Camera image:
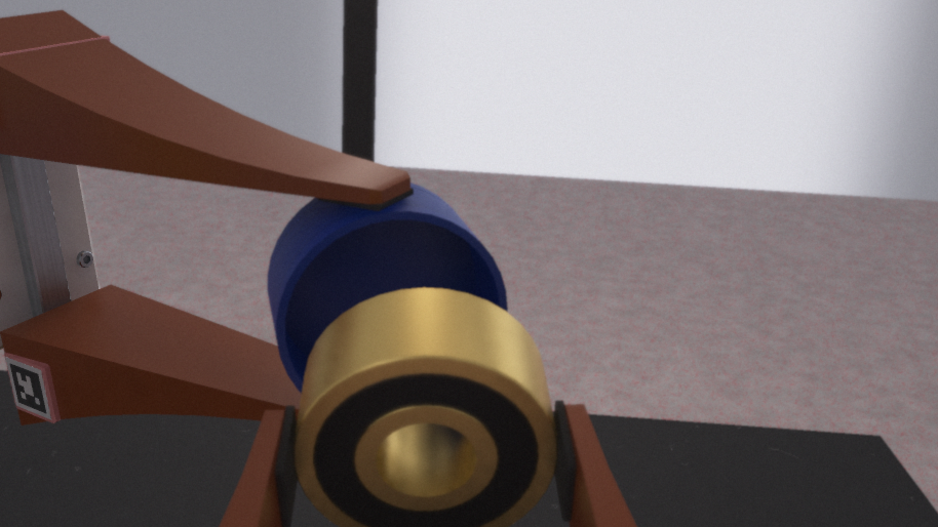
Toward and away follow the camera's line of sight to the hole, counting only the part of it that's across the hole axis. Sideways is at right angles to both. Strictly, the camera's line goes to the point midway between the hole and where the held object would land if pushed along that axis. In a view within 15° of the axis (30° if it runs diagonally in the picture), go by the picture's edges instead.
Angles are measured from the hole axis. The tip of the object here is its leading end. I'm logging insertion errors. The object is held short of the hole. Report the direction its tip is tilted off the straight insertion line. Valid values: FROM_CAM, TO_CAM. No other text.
TO_CAM
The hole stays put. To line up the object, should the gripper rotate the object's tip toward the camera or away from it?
Rotate the tip 5° away from the camera.
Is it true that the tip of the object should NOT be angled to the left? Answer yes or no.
no
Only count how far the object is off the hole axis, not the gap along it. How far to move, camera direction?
2.4 mm toward the camera.
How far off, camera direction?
2.4 mm too far from the camera.
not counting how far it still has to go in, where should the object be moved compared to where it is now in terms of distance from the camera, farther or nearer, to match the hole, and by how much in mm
nearer, 2.4 mm
